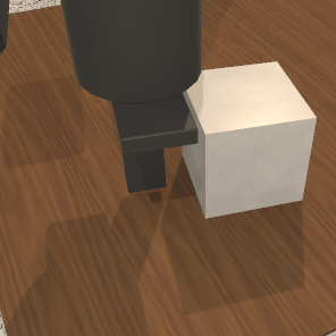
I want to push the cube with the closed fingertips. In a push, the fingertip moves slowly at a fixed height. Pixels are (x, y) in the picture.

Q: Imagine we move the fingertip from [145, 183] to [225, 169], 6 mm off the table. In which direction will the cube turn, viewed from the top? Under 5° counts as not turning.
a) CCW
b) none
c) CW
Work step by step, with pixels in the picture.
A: In the picture, it goes mostly right.
The center of mass is at [242, 138]. Projected to the push's height, it's at [240, 167].
The push's line passes through the center of mass.
Pushing right, through the center of mass, slides it with almost no turn.
Answer: b
